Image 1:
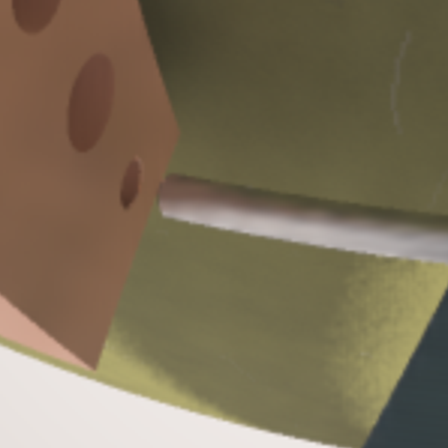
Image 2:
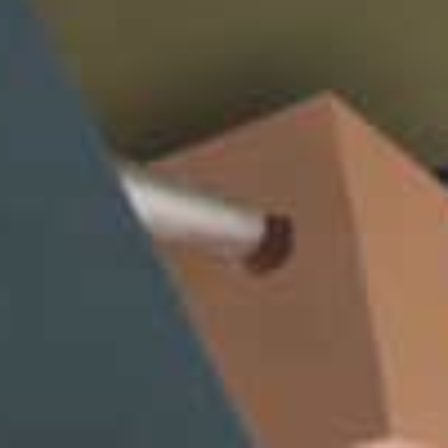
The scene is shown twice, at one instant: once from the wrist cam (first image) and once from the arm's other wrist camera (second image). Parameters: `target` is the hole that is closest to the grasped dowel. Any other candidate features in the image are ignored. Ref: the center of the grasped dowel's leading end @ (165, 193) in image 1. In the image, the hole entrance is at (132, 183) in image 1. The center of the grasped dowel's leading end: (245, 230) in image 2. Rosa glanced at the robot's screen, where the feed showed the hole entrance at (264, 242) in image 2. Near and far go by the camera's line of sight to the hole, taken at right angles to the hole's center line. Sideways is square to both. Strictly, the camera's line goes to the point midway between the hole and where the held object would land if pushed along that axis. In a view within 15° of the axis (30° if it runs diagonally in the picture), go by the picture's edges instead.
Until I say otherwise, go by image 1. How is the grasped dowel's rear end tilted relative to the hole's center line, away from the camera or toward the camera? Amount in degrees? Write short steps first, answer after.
If it were straight, the grasped dowel would be seen about 71° from end-on
It's seen about 62° from end-on
Its rear end leans 71 - 62 = 9° toward the camera, so its tip points away from the camera
Answer: Toward, 9 deg
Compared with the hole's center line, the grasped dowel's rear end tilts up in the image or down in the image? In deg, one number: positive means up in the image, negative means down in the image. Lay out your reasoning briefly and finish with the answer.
Tip at (165, 193)
20 mm back along its center line: (347, 226)
If it were straight, that would be at (351, 239)
The difference has a component of 11.8 px up in the image
At about 9.91 px/mm, that's 11.8 / 9.91 = 1.2 mm
Its rear end leans asin(1.2 / 20) = 3° that way, so its tip points down in the image
Answer: +3
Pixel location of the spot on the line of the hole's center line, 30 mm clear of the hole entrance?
(412, 250)
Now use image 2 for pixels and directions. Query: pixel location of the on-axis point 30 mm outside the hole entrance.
(56, 128)
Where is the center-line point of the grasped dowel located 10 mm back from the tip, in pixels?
(166, 205)
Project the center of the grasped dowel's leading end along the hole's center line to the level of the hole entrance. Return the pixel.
(266, 241)
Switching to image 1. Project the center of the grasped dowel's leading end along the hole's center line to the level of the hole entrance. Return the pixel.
(132, 184)
